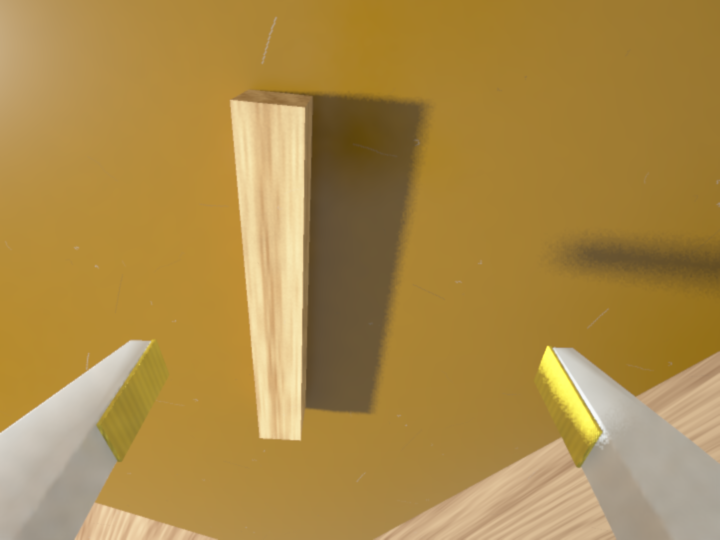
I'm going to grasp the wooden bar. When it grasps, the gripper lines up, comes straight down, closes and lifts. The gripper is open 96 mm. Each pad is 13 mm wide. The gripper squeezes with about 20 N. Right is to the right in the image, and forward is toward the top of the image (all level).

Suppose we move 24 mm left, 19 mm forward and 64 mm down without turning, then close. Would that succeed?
Yes

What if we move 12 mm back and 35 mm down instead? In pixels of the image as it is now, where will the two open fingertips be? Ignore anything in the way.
(216, 307) and (489, 312)

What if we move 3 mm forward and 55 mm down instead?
(226, 241) and (483, 246)
